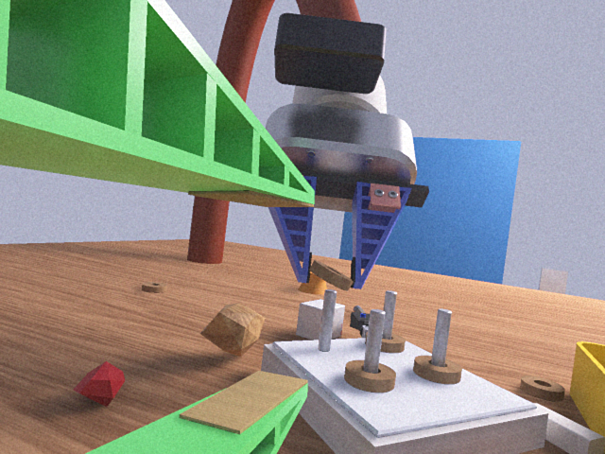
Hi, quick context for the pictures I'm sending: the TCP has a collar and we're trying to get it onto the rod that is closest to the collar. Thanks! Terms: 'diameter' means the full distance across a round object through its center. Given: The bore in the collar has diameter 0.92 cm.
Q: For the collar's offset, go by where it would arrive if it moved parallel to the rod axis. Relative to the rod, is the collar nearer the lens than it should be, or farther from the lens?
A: Nearer
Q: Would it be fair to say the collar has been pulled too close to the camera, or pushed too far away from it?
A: pulled
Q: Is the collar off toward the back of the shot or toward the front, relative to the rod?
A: Toward the front
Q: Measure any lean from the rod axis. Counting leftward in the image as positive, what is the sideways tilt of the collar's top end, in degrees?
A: -21.7°
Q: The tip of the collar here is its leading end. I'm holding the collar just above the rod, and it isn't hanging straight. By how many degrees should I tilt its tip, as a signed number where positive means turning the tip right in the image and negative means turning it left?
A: 21.7°
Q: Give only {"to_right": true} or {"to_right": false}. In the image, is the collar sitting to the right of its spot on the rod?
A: {"to_right": false}
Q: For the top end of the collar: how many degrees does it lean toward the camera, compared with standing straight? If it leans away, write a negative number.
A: -2.9°
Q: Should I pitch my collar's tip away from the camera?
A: Yes.
